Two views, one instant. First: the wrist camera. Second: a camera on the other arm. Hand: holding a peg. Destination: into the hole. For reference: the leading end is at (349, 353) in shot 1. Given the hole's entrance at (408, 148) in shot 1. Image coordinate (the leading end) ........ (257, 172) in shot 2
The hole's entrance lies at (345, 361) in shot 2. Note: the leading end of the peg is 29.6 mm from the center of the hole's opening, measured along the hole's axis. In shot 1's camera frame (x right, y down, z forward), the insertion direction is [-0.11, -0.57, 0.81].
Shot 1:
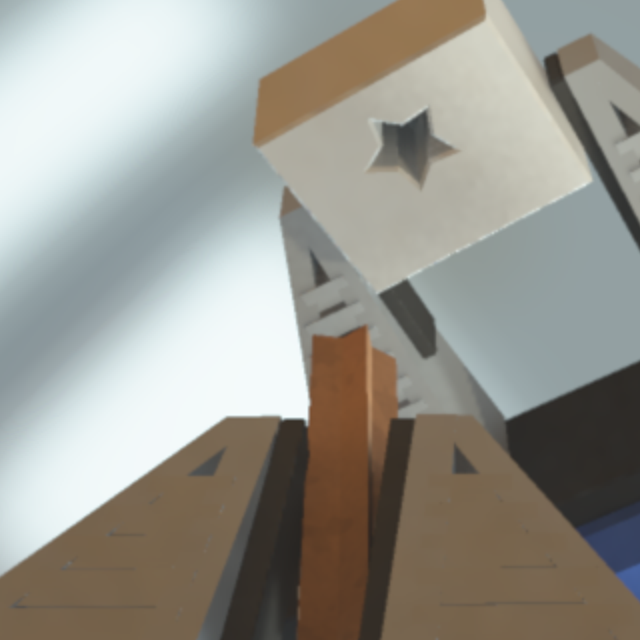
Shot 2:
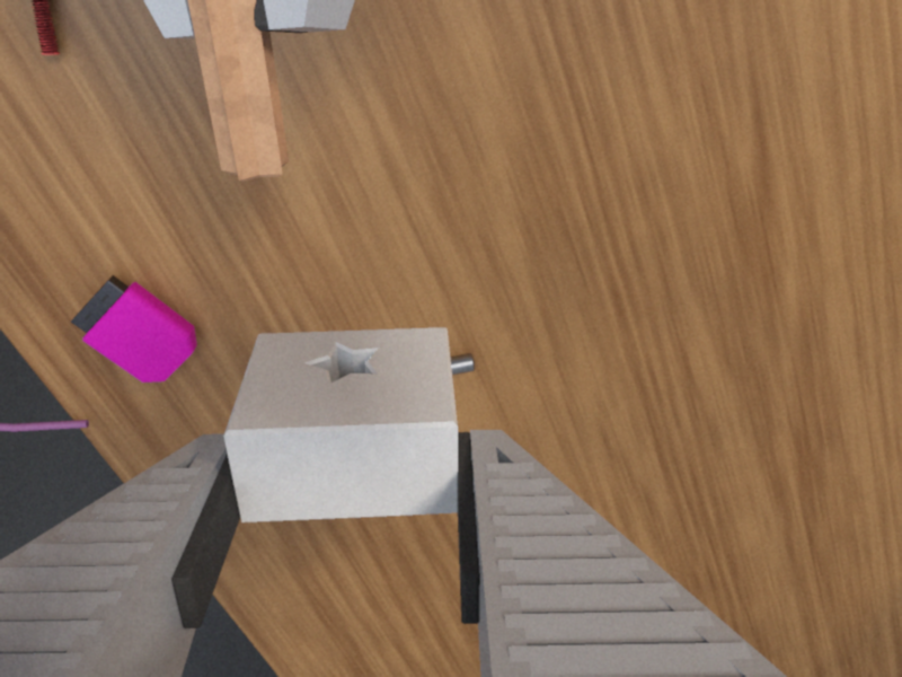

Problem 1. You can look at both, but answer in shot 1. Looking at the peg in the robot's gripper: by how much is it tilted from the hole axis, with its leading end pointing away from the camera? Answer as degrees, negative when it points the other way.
-1
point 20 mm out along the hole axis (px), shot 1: (417, 250)
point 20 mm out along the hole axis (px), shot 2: (333, 237)
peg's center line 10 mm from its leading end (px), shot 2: (243, 92)
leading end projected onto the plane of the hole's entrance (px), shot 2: (285, 366)
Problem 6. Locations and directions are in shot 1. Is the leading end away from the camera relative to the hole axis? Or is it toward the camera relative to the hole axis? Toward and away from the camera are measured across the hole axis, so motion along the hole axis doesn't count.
away
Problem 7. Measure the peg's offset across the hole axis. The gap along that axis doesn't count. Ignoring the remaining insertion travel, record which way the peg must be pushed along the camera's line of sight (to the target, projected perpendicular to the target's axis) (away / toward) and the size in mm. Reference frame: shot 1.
Toward, 5.0 mm
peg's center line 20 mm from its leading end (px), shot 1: (347, 510)
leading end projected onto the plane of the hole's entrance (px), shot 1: (347, 187)
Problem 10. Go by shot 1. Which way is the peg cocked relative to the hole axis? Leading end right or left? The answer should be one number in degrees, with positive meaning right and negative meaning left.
1
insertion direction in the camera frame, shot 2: [0.01, 0.86, 0.51]
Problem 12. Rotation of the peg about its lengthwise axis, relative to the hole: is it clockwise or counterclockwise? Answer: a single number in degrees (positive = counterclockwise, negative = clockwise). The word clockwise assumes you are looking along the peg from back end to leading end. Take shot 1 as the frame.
-1
